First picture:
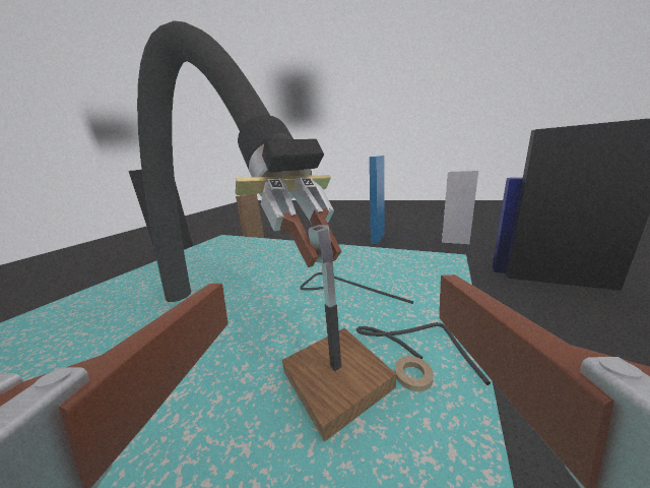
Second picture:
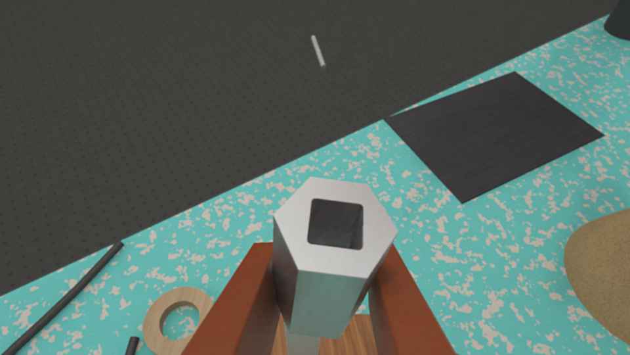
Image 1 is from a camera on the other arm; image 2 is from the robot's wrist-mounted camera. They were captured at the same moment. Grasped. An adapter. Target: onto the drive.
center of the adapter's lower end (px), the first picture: (323, 258)
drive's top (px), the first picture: (327, 262)
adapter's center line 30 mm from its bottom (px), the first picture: (319, 231)
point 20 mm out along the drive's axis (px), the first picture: (325, 244)
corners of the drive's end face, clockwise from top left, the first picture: (321, 262), (328, 259), (333, 262), (325, 265)
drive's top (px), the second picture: (302, 304)
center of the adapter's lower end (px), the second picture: (317, 295)
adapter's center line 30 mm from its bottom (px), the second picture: (333, 233)
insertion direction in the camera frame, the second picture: [-0.01, 0.64, 0.77]
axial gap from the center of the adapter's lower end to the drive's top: 5.3 mm
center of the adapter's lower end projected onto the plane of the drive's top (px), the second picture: (316, 304)
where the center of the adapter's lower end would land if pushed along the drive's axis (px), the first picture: (324, 263)

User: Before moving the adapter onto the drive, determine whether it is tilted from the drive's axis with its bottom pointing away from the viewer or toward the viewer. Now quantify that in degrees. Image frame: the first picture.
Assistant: away, 1°

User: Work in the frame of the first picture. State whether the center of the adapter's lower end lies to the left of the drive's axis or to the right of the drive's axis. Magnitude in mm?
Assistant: left, 3.2 mm

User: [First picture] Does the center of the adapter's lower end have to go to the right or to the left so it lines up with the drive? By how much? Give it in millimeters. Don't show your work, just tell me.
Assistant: right, 3.2 mm

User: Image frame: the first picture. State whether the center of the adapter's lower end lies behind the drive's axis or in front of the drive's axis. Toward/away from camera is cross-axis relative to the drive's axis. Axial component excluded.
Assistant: in front

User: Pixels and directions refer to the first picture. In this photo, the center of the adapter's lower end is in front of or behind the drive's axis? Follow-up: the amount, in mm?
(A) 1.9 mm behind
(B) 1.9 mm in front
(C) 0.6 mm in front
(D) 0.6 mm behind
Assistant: B

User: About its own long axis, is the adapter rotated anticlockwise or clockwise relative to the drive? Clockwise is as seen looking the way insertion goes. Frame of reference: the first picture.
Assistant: clockwise

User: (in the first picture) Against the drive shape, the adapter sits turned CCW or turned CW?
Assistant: CW
